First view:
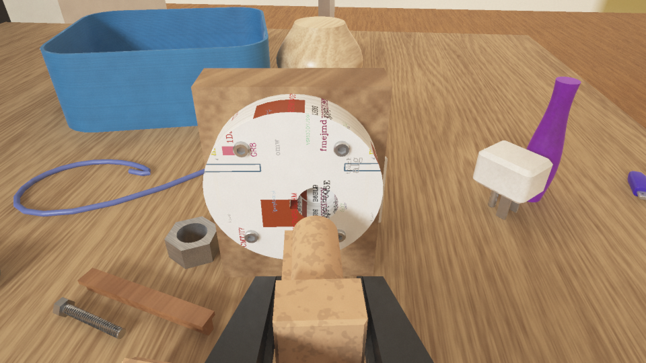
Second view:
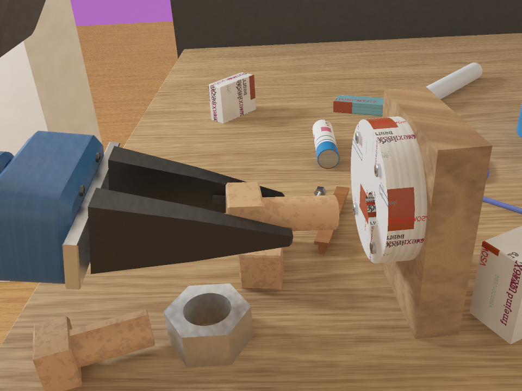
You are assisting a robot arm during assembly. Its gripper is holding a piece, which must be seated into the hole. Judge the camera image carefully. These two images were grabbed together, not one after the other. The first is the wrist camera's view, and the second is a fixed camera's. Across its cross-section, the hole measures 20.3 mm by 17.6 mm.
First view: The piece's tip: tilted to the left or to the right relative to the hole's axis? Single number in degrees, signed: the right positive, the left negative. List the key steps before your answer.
Tip at (315, 233)
50 mm back along its center line: (319, 342)
If it were straight, that would be at (315, 351)
The difference has a component of 4.1 px to the right
At about 3.6 px/mm, that's 4.1 / 3.6 = 1.1 mm
Its rear end leans asin(1.1 / 50) = 1° that way, so its tip points to the left
=> -1
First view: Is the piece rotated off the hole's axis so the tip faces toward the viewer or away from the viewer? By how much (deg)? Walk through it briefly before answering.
If it were straight, the piece would be seen about 41° from end-on
It's seen about 36° from end-on
Its rear end leans 41 - 36 = 5° toward the viewer, so its tip points away from the viewer
=> away, 5°
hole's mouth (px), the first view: (317, 204)
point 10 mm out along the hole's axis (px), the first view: (317, 219)
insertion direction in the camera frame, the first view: [-0.01, -0.55, 0.84]
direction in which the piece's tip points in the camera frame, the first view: [-0.04, -0.48, 0.88]
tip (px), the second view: (335, 212)
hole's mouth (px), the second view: (371, 209)
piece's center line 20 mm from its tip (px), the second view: (295, 213)
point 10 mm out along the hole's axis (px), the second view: (351, 211)
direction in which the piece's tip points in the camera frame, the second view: [1.00, -0.03, 0.09]
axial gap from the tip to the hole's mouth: 18.0 mm
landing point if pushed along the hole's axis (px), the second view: (371, 209)
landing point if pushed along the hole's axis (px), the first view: (314, 205)
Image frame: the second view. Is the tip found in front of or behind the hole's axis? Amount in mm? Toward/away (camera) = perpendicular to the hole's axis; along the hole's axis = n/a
behind, 1.1 mm
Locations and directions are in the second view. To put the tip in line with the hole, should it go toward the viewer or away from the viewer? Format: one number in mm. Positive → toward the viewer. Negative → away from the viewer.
1.1
